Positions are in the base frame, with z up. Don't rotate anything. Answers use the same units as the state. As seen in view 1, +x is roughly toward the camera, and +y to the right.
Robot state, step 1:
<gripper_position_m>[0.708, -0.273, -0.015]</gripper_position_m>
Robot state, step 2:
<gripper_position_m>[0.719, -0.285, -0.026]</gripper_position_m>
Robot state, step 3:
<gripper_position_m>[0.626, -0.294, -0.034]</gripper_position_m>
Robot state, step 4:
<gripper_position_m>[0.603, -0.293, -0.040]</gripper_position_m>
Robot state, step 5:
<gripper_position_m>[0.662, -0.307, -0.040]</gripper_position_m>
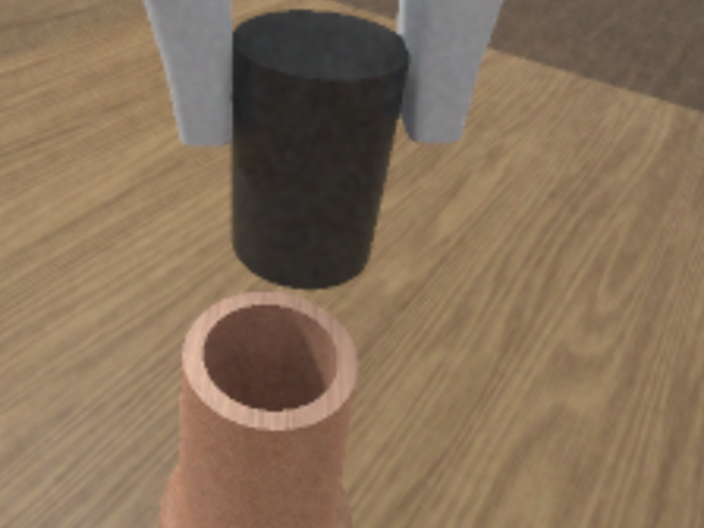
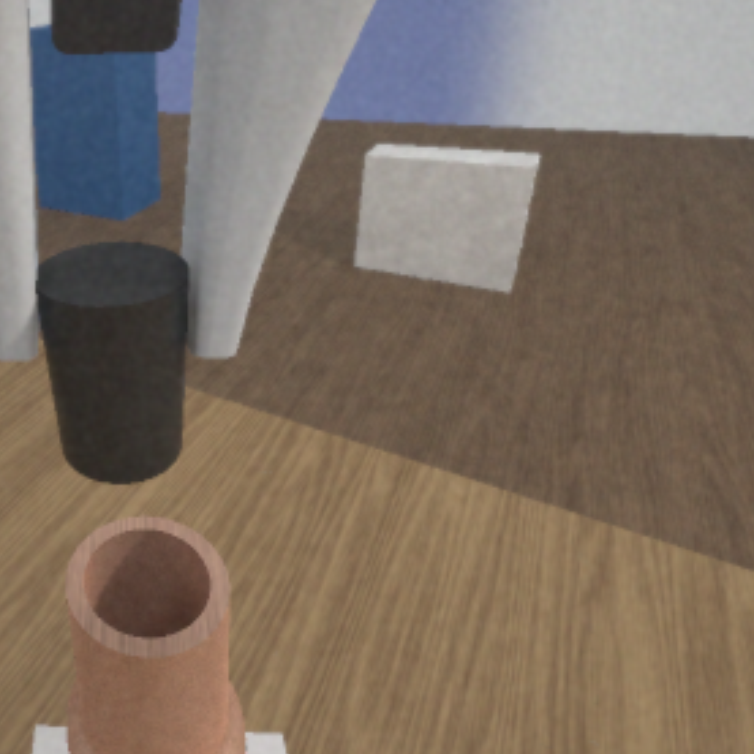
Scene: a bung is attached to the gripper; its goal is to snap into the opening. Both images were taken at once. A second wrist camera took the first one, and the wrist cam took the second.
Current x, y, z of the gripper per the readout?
[0.662, -0.307, -0.040]
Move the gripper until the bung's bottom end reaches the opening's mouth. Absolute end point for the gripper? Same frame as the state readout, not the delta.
[0.657, -0.310, -0.068]
